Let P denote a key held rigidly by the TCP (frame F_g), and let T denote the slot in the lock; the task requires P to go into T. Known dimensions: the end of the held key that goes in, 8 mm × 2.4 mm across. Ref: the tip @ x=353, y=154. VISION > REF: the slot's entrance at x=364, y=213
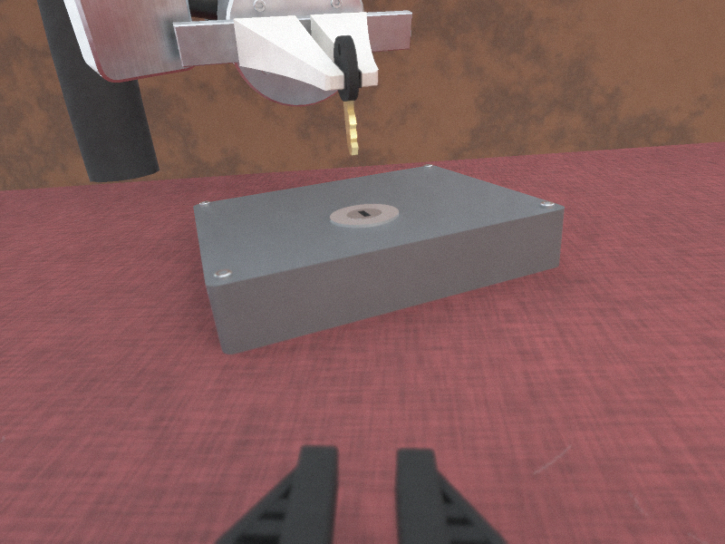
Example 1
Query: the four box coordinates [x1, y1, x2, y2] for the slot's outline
[357, 210, 371, 216]
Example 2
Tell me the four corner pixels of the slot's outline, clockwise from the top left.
x=357, y=211, x=363, y=210, x=371, y=215, x=364, y=216
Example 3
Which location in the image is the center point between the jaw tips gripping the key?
x=353, y=80
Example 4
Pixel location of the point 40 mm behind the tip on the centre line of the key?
x=342, y=36
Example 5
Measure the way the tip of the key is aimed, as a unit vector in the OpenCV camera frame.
[0.08, 0.91, 0.40]
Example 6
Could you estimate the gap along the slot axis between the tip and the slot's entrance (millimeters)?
22.7 mm
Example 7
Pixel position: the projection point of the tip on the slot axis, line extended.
x=358, y=155
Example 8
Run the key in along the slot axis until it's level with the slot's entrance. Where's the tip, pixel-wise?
x=359, y=212
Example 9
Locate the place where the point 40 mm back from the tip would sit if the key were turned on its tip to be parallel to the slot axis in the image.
x=342, y=36
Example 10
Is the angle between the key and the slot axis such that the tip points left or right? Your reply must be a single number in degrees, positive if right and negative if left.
0.0
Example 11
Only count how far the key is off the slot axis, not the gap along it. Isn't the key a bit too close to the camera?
No
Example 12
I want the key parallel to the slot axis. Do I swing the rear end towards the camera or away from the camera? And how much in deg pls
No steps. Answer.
0.0 deg
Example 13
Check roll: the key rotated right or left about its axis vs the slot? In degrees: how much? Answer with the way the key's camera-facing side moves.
Left, 5.1 deg
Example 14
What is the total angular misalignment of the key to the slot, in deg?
0.0 deg
